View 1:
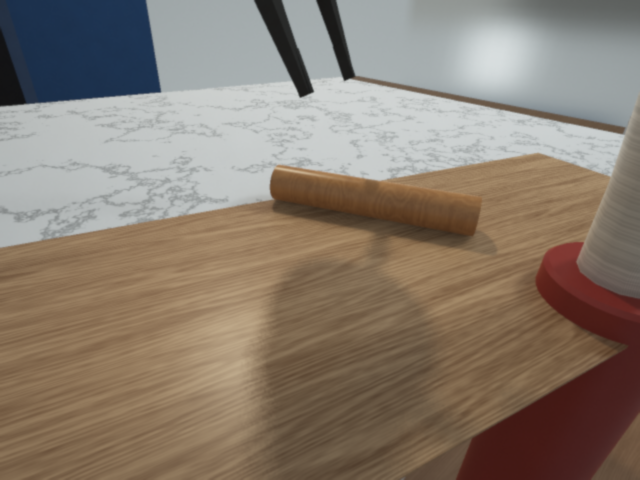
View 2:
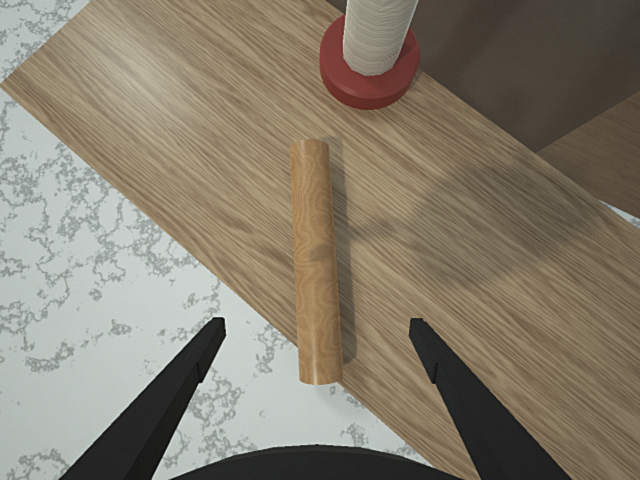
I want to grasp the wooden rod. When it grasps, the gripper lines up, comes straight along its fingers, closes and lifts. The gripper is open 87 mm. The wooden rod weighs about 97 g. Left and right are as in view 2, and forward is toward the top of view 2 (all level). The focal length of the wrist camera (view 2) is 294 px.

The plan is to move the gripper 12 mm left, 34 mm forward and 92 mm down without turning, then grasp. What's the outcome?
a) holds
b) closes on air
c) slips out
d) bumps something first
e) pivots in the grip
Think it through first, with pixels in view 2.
Open fingertips: (248, 265) and (356, 266)
Their height above the table: 16 mm
Way in: clear.
The fingers overlap it by 21 mm from their tips.
Width at the pads: 33 mm
Once gripped, the pads press on it head-on.
Weight: about 97 g
Center of mass: (315, 256)
The pads can hold that.
Answer: a

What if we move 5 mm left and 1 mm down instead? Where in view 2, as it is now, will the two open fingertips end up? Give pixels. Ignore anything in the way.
(216, 326) and (399, 326)

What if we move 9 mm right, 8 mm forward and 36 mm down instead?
(259, 304) and (404, 304)
